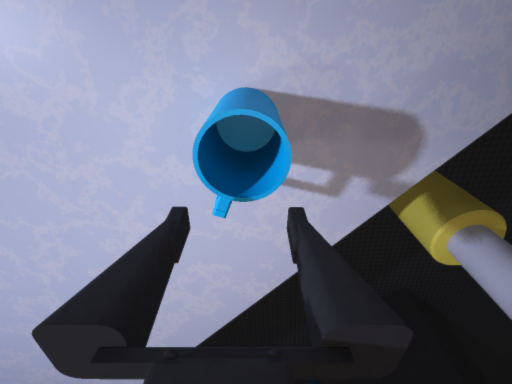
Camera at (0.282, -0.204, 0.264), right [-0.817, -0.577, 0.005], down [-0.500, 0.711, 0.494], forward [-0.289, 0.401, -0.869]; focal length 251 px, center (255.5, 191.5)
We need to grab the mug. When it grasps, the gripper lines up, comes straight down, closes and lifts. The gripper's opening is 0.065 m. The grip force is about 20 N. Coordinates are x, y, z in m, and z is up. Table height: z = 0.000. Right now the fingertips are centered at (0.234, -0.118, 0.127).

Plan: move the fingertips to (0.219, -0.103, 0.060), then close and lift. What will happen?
It's held firmly, and lifts cleanly.

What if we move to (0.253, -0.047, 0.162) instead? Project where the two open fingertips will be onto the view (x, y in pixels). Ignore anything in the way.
(98, 311) and (201, 311)

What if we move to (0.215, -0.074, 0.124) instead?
(185, 266) and (270, 266)
